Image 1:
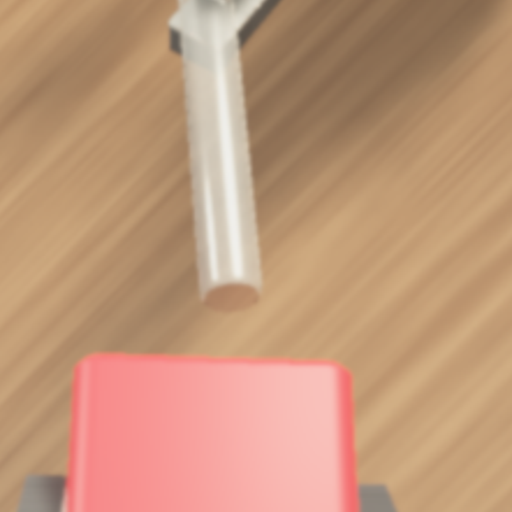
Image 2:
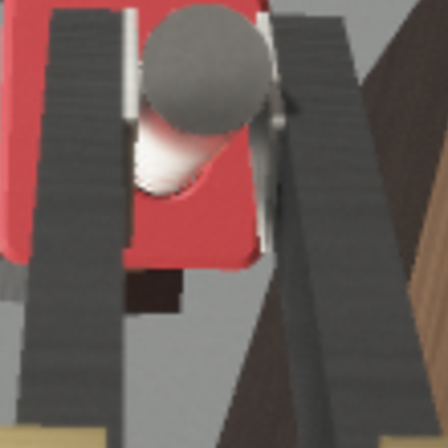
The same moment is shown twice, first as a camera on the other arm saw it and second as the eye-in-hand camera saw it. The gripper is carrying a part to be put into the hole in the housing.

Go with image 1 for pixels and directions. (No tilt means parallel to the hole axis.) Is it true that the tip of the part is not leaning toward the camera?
No
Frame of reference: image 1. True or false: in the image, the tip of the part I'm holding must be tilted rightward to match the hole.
False
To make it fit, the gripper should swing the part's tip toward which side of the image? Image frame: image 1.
Left
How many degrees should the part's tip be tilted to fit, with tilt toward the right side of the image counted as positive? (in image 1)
-4.2°
